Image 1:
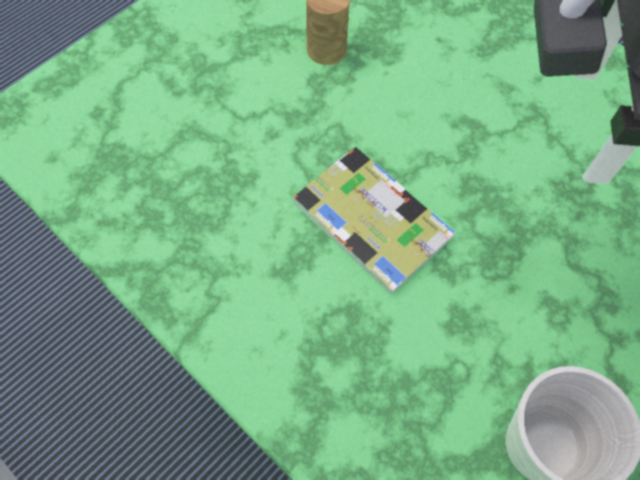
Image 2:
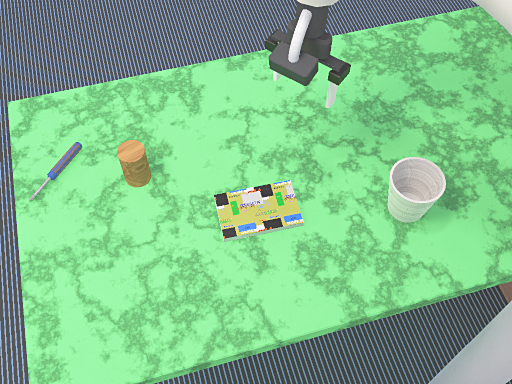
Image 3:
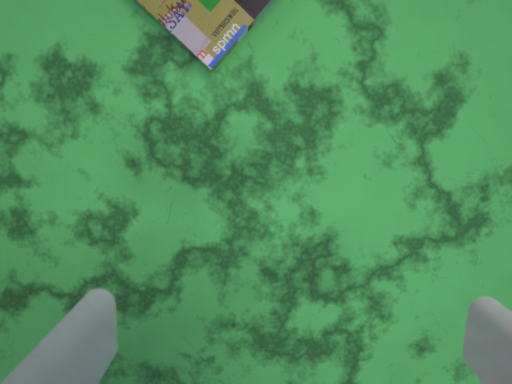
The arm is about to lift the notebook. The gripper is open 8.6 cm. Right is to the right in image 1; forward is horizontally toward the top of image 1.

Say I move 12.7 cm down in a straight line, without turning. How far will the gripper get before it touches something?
All the way
